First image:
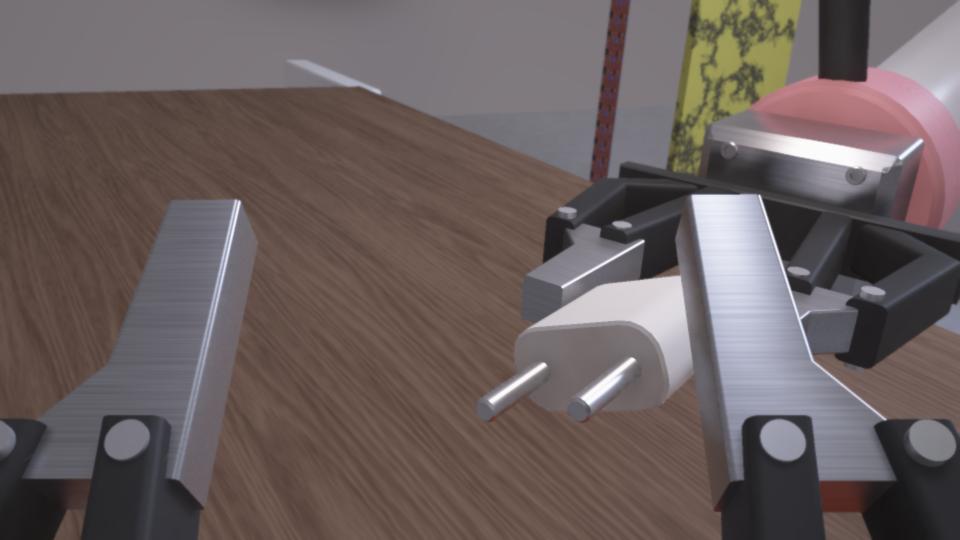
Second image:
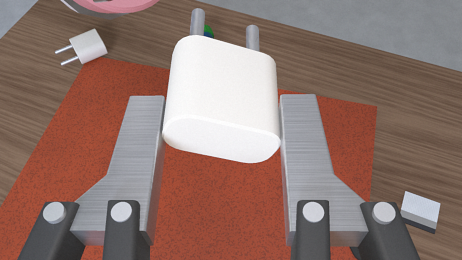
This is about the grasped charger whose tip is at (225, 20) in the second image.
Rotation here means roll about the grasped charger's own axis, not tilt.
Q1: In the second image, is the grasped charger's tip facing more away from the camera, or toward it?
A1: away
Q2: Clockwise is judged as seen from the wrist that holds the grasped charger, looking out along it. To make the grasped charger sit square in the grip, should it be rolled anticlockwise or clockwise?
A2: anticlockwise
